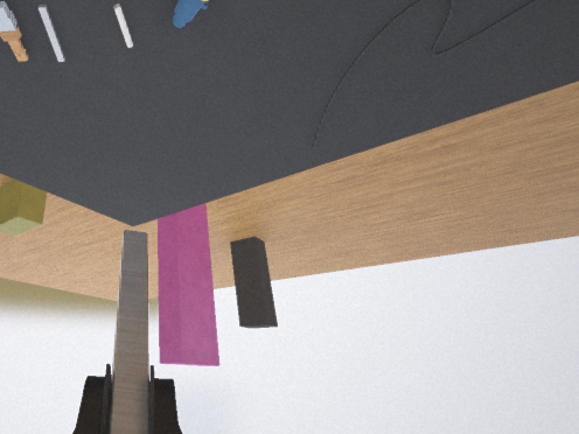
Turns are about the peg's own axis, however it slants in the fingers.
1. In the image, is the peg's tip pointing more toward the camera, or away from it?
away
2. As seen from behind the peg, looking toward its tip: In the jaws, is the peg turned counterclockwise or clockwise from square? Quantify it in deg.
10 degrees clockwise
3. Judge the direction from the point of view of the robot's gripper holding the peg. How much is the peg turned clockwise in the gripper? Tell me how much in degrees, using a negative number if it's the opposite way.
+10
